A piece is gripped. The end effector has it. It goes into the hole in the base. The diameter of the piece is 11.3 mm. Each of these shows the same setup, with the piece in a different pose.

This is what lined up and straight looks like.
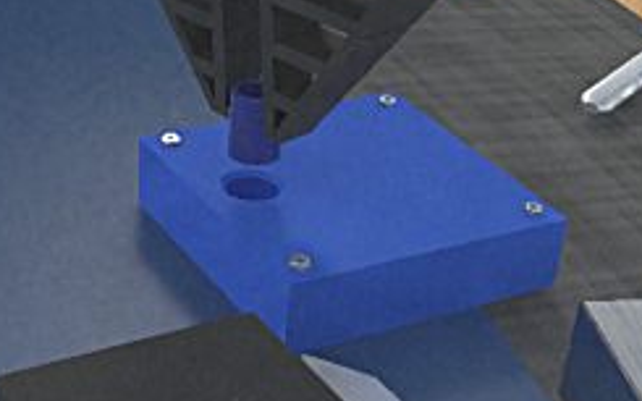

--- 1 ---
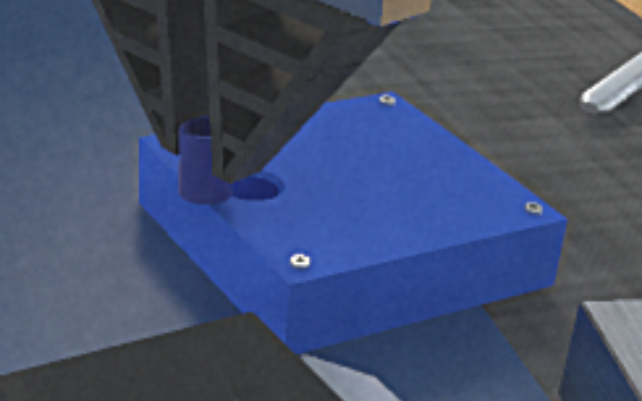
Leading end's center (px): (204, 192)
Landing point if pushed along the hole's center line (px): (204, 202)

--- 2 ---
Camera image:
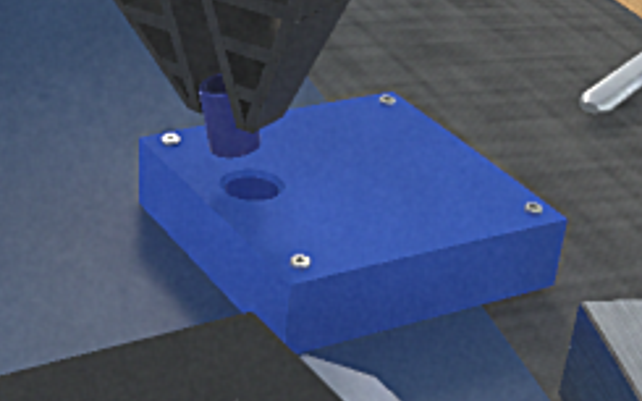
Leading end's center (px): (235, 145)
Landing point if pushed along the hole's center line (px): (233, 178)

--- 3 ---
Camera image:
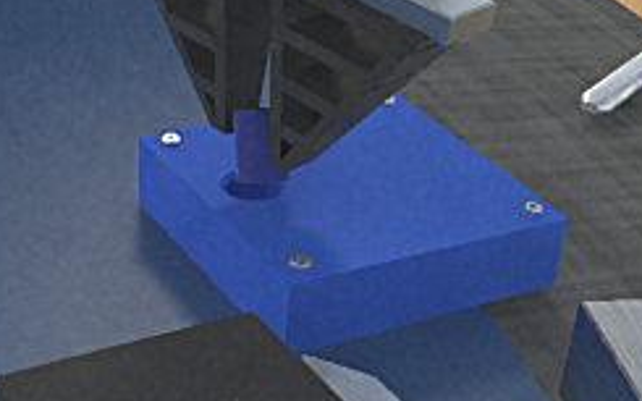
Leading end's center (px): (263, 179)
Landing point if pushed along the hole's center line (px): (262, 194)

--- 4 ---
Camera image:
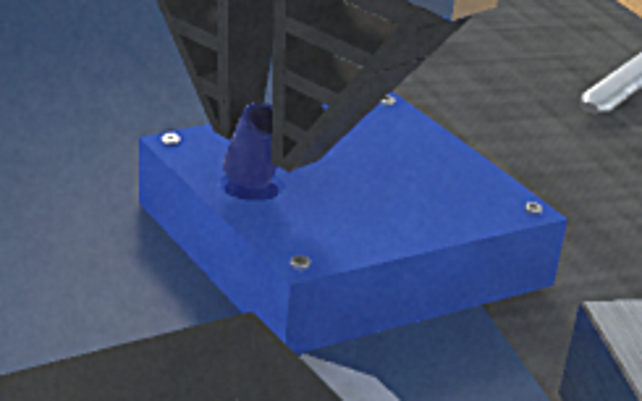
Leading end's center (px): (247, 170)
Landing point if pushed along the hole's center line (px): (246, 187)

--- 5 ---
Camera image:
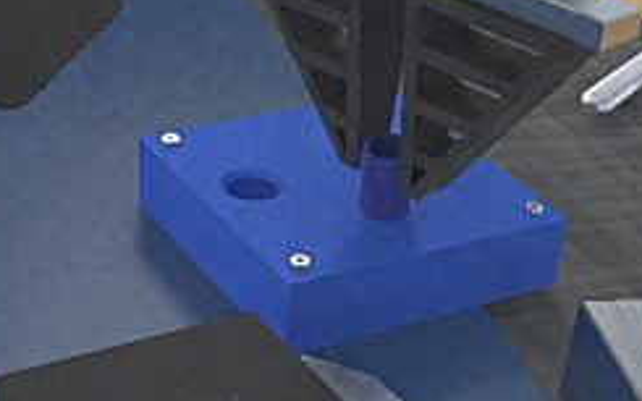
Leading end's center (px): (385, 205)
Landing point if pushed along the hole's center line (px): (384, 214)

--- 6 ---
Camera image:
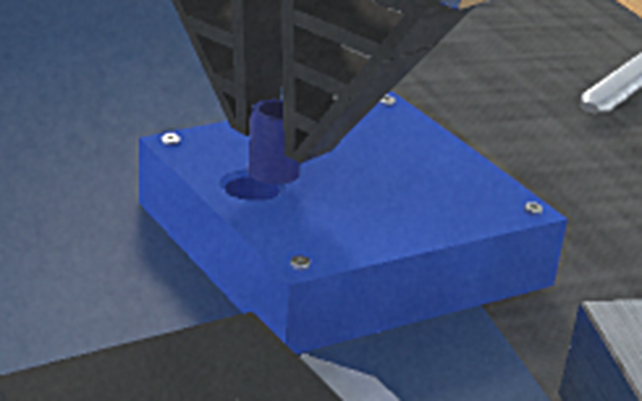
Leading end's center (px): (273, 172)
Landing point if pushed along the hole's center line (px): (272, 186)
